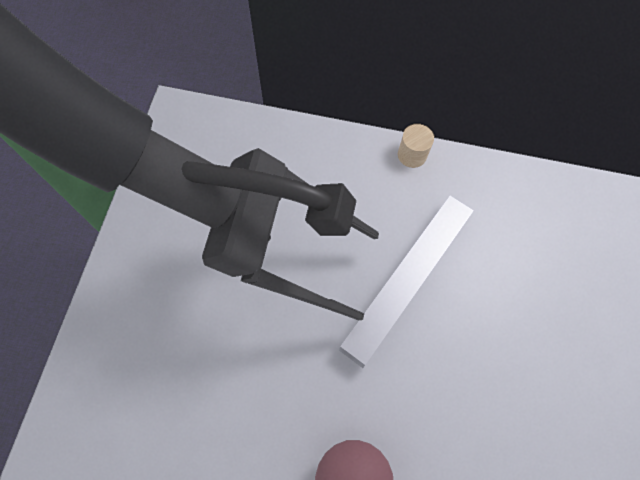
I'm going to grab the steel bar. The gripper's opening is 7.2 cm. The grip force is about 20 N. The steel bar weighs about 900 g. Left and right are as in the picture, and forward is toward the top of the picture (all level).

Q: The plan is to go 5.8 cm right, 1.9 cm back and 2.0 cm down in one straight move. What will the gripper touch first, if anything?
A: The steel bar
